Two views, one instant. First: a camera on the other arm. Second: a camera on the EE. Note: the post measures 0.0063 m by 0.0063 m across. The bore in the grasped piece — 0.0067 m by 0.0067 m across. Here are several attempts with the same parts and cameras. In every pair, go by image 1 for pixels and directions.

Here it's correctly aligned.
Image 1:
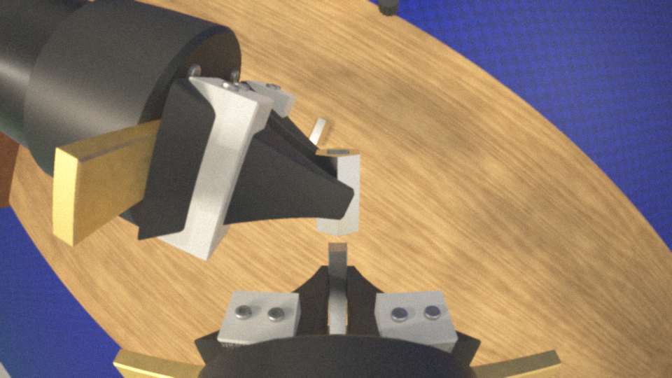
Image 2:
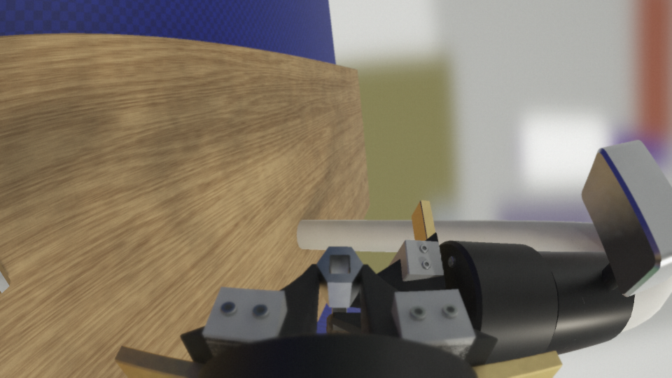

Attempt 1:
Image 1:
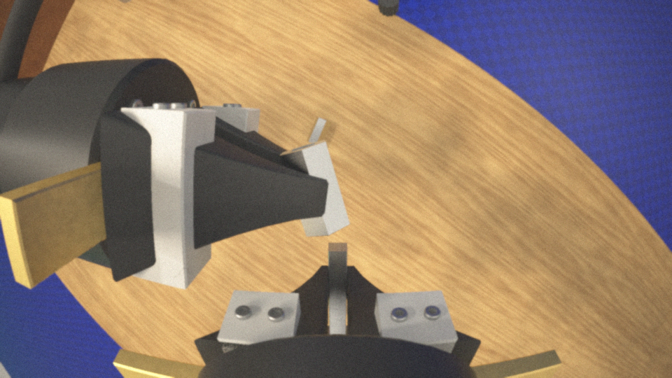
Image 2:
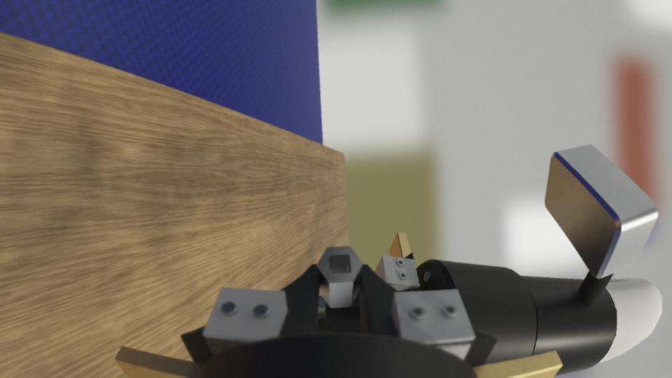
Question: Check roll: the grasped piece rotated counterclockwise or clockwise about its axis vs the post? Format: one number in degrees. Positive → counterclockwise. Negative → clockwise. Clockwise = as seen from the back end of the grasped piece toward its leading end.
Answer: 4
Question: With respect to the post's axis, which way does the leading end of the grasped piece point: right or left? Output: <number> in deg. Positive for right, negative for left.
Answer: 16
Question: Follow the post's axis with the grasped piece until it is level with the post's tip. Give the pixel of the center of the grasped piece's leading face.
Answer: (328, 259)

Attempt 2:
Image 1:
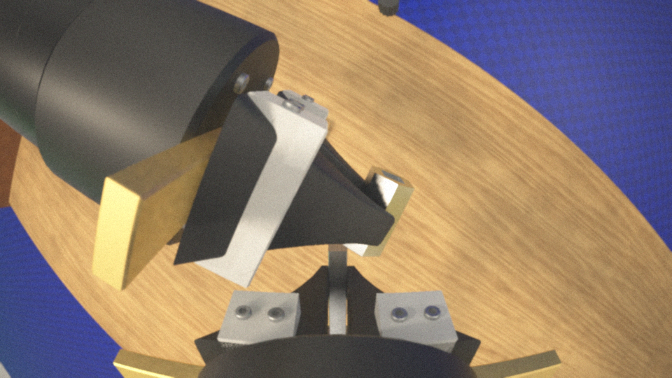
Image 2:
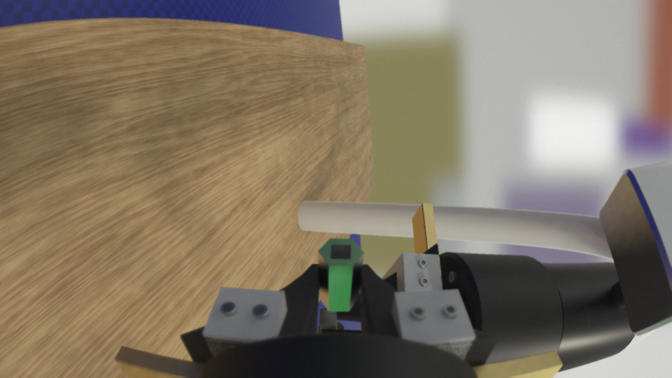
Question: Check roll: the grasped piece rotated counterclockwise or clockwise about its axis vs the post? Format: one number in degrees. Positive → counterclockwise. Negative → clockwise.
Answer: 1
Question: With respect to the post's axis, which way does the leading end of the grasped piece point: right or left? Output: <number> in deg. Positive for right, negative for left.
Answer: -22
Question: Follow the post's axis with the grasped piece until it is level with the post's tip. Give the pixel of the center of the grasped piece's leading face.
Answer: (359, 252)

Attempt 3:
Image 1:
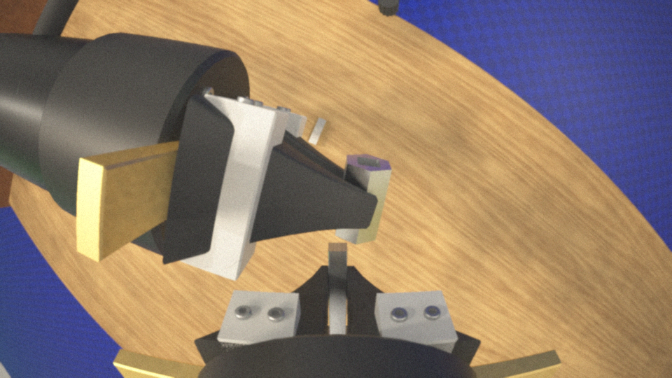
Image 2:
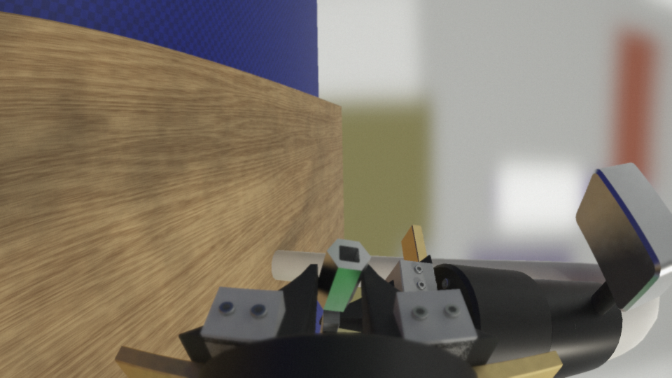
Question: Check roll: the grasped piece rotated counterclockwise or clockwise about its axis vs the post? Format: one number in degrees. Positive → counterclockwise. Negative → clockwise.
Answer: 0
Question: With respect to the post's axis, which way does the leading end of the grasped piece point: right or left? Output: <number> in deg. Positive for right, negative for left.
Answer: -8
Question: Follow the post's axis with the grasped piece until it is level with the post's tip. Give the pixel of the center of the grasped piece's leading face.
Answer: (354, 246)

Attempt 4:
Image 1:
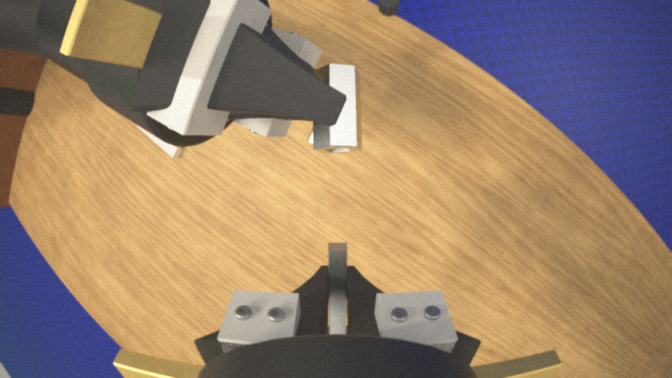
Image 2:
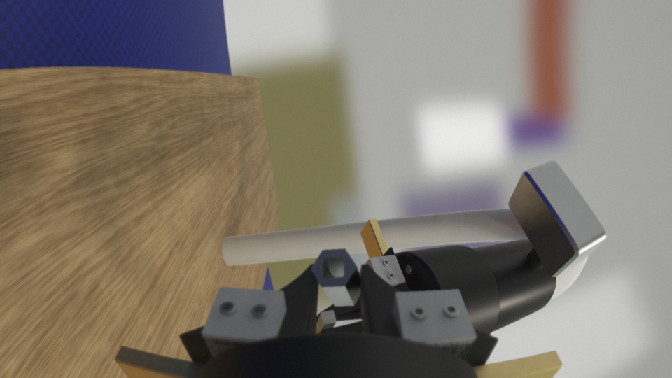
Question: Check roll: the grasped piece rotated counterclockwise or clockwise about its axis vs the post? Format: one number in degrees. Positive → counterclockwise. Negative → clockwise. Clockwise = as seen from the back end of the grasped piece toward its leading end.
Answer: -16
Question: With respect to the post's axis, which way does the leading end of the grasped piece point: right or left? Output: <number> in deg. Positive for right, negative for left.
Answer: 1
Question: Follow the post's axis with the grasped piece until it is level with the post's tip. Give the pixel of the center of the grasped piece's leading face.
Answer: (337, 249)
